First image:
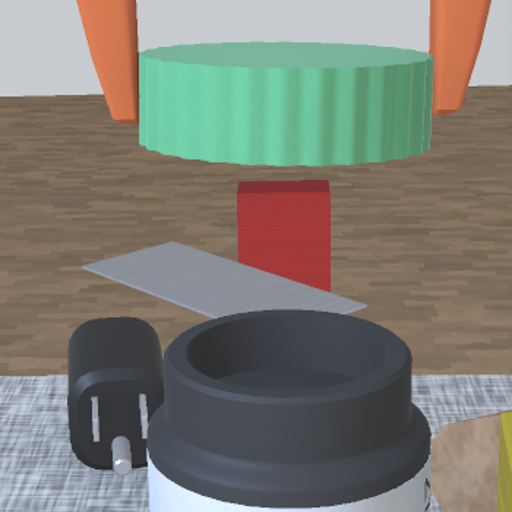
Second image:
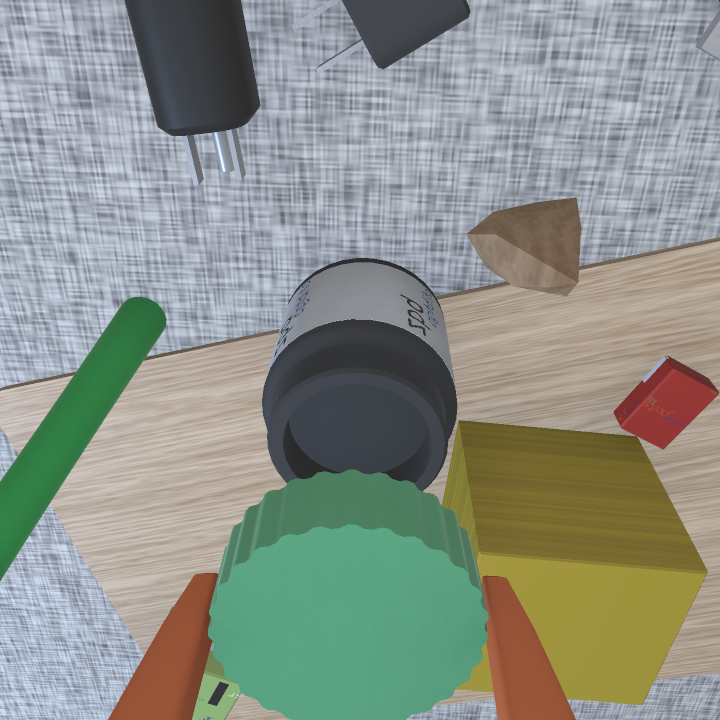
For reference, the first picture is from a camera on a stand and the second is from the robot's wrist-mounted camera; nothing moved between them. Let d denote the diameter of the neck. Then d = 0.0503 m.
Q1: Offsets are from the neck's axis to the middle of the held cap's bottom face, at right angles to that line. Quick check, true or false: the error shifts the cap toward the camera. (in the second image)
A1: False
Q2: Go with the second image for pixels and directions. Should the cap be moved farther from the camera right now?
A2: No
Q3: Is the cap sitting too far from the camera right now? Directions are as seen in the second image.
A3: Yes
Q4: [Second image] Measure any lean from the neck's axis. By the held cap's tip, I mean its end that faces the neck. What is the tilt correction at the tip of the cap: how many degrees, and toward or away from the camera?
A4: 4.6° toward the camera
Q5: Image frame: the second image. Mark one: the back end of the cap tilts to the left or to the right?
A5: right
